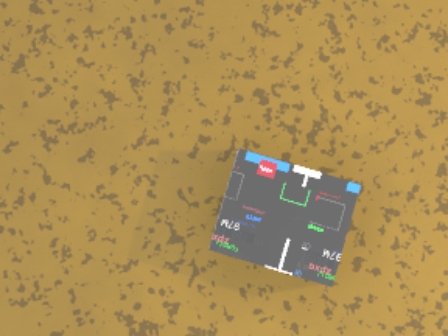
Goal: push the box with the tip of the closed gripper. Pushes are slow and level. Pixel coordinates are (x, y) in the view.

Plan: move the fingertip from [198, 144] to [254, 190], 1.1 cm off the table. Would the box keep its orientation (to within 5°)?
Yes
